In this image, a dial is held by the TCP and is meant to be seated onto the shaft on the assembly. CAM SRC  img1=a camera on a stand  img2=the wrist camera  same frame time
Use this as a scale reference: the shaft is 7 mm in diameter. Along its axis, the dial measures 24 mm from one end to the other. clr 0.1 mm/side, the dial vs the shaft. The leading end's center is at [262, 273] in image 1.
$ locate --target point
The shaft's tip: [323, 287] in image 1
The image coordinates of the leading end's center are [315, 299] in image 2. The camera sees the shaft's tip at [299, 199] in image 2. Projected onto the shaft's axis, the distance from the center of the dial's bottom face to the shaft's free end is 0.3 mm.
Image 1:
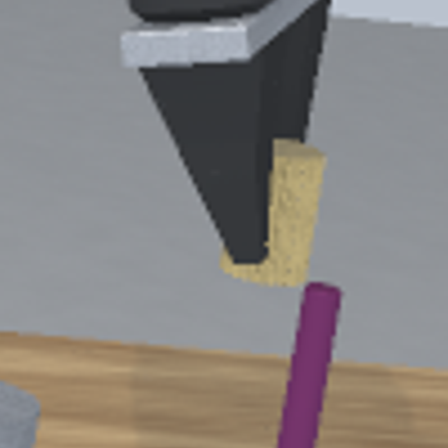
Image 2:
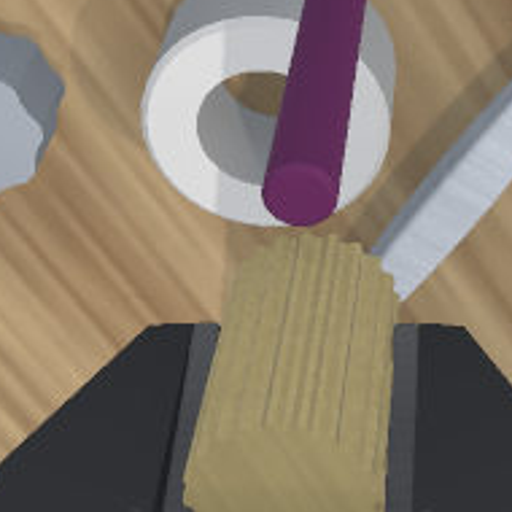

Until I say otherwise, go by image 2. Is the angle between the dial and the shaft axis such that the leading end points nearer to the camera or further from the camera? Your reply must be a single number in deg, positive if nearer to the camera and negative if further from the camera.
1
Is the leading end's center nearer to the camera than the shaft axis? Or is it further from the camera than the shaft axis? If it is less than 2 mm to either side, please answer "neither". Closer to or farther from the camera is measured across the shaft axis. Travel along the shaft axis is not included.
Further
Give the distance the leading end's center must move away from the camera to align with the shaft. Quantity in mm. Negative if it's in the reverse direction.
-11.0
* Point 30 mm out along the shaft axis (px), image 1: [351, 130]
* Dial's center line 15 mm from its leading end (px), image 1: [275, 194]
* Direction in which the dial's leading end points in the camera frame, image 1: [-0.13, 0.98, 0.15]
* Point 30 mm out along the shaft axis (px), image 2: [254, 443]
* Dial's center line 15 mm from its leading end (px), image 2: [295, 416]
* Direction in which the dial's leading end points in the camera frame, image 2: [0.02, -0.46, 0.89]
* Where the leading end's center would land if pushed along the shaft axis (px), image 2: [316, 297]
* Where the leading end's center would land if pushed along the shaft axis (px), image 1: [262, 274]
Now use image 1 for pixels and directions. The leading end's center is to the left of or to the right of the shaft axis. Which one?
Left
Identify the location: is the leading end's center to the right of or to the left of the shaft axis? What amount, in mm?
11.3 mm left
